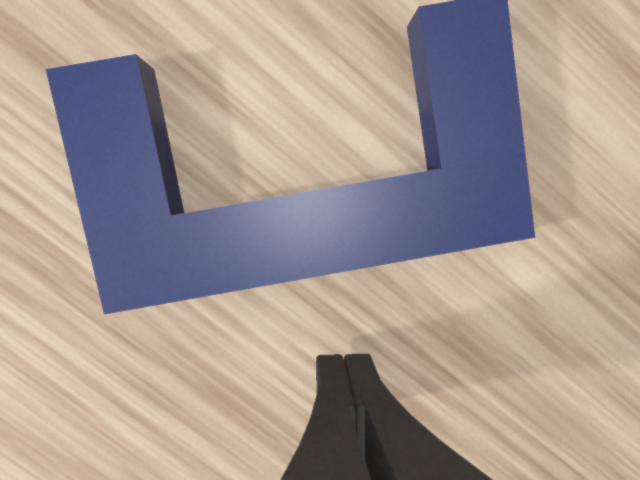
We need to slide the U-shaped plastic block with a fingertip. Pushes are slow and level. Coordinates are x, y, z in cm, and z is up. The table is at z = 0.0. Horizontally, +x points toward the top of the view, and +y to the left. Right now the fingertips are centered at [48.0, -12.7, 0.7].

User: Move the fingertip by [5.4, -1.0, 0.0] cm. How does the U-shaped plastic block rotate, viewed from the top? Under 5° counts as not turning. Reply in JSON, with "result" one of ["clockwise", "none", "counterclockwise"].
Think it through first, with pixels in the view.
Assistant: The push goes from [343, 386] to [382, 196].
In the view, it goes mostly up.
The center of mass is at [305, 185].
The push's line passes right of the center of mass.
Pushing up, right of the center of mass, turns it counterclockwise.
Answer: {"result": "counterclockwise"}
